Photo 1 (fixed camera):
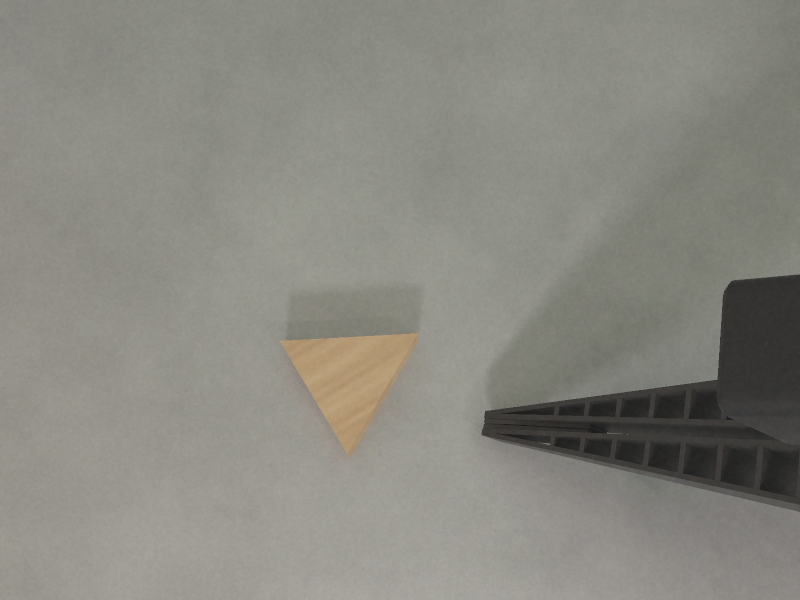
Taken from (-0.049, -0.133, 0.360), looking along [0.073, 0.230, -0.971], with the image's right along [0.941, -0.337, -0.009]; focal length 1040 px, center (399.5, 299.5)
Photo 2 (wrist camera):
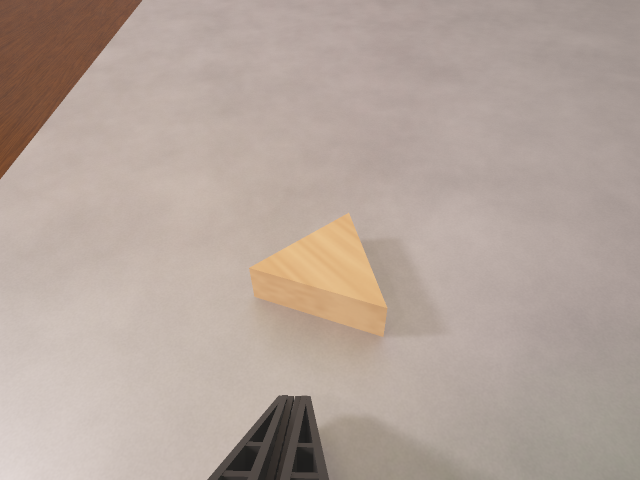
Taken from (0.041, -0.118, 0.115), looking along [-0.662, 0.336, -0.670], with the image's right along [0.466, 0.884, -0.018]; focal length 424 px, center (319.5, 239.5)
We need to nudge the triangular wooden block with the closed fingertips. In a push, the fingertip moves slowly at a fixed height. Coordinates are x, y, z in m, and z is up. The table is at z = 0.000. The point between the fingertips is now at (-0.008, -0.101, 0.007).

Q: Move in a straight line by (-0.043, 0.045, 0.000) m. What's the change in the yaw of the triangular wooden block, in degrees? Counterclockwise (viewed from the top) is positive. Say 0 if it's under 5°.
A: 53

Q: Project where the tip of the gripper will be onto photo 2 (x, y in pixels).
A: (354, 256)

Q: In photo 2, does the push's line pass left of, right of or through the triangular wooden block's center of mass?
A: Right of it
